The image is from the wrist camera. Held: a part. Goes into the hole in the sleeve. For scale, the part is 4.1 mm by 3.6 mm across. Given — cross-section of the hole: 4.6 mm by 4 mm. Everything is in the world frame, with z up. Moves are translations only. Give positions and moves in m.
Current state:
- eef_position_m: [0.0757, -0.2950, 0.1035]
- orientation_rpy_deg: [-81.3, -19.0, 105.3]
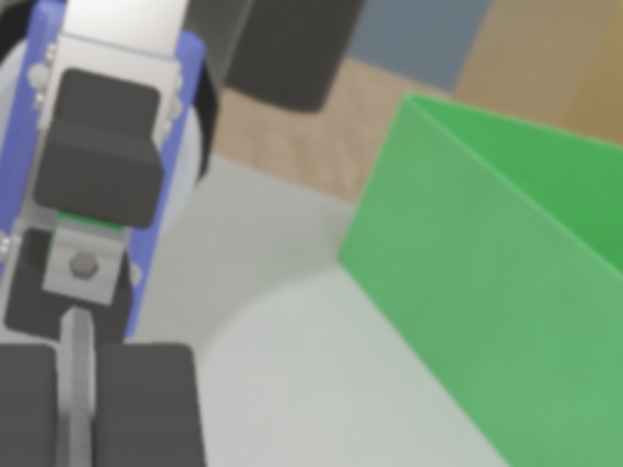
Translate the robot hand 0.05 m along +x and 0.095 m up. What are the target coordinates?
[0.1257, -0.2950, 0.1985]
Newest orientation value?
[-81.3, -19.0, 105.3]
